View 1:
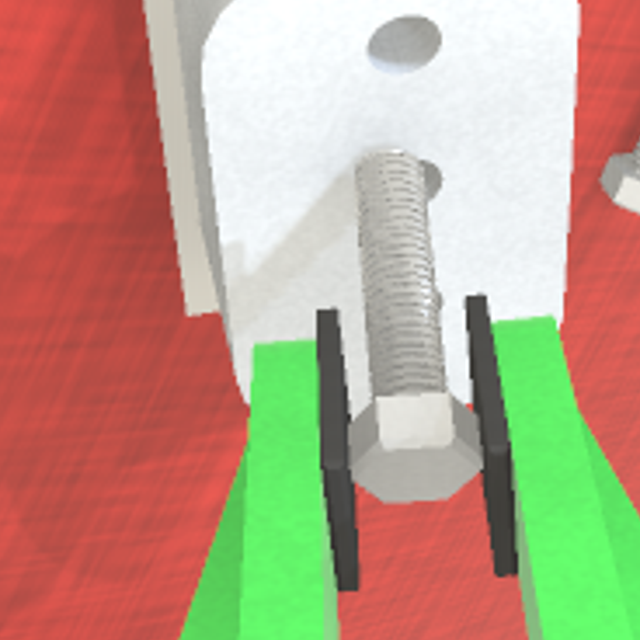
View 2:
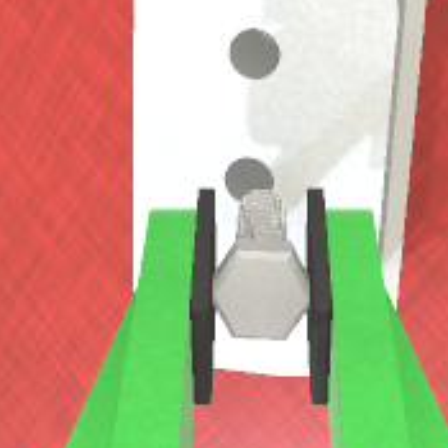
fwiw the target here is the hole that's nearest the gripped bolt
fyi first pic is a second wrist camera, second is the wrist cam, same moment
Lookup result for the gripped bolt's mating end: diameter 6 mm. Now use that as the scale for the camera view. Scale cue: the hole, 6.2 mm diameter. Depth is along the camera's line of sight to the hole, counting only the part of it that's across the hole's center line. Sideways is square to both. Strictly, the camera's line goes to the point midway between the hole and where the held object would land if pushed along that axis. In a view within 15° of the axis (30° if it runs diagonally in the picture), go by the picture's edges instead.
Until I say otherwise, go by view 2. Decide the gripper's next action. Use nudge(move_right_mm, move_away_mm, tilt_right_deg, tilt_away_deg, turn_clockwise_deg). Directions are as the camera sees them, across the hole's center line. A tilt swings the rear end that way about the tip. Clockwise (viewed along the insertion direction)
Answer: nudge(-3.0, -2.5, -7, 9, 0)

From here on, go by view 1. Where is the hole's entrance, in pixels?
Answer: [407, 185]

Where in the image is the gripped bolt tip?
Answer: [388, 169]

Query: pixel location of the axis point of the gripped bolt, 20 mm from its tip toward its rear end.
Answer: [406, 365]

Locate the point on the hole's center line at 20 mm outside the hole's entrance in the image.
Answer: [469, 357]

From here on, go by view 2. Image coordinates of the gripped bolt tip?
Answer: [261, 211]

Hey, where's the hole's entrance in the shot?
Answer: [248, 181]

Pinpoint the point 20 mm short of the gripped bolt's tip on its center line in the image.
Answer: [261, 264]

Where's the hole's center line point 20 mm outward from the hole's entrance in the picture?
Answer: [216, 245]

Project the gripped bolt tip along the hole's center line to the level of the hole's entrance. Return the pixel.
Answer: [262, 208]

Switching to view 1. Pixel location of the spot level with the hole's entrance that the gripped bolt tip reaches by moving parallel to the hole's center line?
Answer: [385, 161]
